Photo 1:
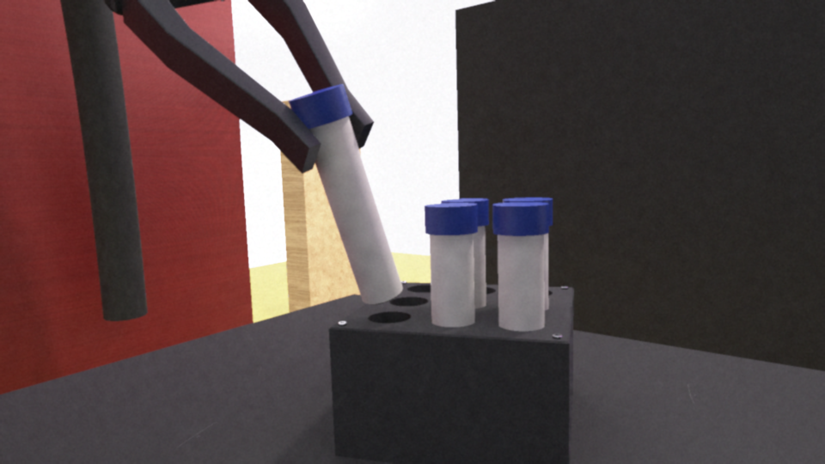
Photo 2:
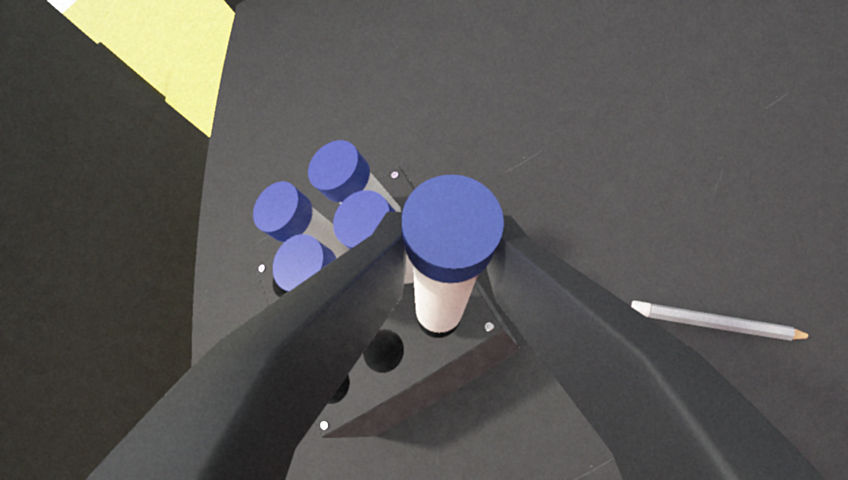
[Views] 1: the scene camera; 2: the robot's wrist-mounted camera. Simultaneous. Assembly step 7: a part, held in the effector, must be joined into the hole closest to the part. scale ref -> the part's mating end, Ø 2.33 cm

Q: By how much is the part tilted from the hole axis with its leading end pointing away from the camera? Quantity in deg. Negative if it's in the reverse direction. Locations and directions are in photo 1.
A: 11

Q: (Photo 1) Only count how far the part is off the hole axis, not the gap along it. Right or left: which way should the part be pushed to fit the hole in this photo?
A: It should be pushed to the right.

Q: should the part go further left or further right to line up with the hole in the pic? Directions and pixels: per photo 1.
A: further right

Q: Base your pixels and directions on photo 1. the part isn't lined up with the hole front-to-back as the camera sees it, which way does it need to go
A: back, away from the camera

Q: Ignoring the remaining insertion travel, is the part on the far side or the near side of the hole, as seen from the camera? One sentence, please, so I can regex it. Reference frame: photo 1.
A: It is on the near side.

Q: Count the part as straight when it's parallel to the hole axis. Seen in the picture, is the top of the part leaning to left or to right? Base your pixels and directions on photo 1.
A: left

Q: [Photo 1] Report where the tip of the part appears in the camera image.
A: (383, 294)

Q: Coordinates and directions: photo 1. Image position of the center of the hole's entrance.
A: (389, 317)

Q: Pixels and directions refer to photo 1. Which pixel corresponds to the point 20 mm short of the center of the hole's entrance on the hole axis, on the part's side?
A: (388, 282)

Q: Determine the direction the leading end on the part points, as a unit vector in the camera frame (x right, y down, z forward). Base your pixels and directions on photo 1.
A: [0.27, 0.91, 0.32]

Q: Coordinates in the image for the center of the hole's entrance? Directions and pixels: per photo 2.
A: (439, 315)

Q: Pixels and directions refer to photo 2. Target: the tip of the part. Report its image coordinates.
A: (439, 309)

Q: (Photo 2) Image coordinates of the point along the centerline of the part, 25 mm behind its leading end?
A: (441, 297)

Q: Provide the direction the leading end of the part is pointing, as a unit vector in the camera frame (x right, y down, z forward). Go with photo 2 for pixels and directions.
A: [0.00, 0.36, 0.93]

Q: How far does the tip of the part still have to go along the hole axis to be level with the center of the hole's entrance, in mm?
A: 13.5 mm

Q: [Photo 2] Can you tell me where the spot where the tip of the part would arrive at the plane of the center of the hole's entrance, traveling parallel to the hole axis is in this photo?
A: (446, 315)

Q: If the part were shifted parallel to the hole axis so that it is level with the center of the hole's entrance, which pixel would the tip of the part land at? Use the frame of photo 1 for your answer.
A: (383, 318)
